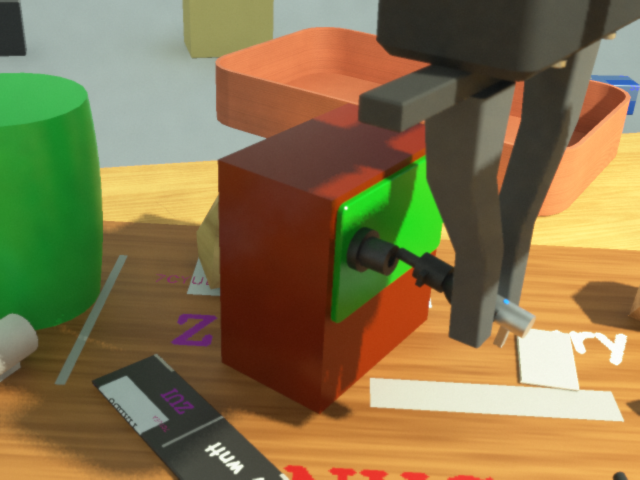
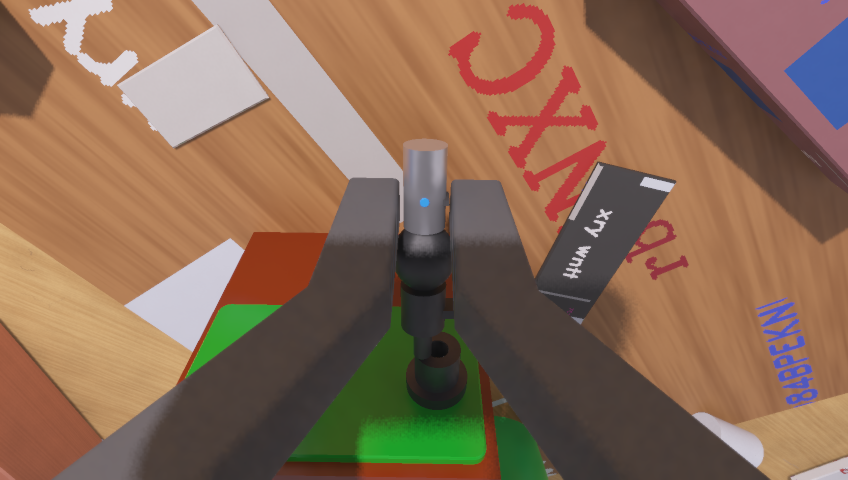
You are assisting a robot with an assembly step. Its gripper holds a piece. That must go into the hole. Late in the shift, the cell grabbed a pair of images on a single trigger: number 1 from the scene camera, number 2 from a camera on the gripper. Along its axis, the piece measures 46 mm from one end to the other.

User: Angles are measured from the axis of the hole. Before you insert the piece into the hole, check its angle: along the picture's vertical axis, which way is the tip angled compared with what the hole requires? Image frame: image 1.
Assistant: Up

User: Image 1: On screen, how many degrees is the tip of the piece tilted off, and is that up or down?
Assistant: 9°, up

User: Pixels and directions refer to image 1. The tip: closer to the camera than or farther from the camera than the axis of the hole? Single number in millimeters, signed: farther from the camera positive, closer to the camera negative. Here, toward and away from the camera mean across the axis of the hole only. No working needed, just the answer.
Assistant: 2

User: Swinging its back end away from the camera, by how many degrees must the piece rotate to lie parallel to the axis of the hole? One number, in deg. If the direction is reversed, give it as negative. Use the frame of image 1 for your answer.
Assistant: -6

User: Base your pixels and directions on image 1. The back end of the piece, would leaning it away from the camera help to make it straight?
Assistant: No

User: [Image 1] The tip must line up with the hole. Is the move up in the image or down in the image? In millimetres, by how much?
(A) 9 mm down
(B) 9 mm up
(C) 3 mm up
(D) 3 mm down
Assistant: D

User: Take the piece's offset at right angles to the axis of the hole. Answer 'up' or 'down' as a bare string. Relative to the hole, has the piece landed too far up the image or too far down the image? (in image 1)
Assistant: up
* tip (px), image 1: [399, 252]
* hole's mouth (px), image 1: [391, 260]
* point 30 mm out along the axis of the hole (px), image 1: [479, 294]
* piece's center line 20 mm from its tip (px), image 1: [453, 283]
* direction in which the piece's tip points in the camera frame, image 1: [-0.78, -0.47, 0.41]
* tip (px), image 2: [422, 353]
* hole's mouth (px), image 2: [437, 348]
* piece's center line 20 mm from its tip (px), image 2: [423, 273]
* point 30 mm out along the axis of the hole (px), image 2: [442, 240]
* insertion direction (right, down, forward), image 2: [-0.01, 0.79, 0.61]
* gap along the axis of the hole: 0 mm
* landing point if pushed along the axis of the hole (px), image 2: [422, 354]
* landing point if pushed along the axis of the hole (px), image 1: [397, 252]

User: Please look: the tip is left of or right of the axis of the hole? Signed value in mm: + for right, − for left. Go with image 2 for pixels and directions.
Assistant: -3

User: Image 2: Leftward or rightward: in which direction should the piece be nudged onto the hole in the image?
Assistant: Rightward
